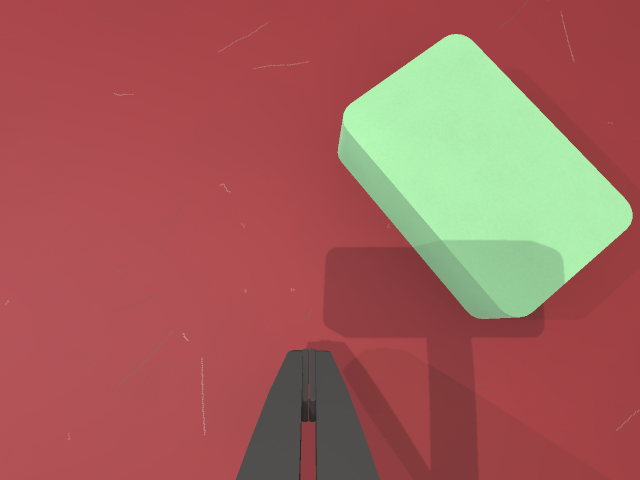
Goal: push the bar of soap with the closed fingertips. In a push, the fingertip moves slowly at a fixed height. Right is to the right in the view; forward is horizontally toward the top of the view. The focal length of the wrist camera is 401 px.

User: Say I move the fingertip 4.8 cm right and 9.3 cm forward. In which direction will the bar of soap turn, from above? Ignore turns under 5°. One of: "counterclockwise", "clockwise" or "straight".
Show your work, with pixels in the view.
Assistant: The push goes from (309, 359) to (441, 96).
In the view, it goes mostly up.
The center of mass is at (469, 178). Projected to the push's height, it's at (475, 173).
The push's line passes left of the center of mass.
Pushing up, left of the center of mass, turns it clockwise.
Answer: clockwise

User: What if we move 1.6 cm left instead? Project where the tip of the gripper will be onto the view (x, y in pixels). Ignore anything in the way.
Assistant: (258, 359)

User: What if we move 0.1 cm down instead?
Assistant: (309, 359)
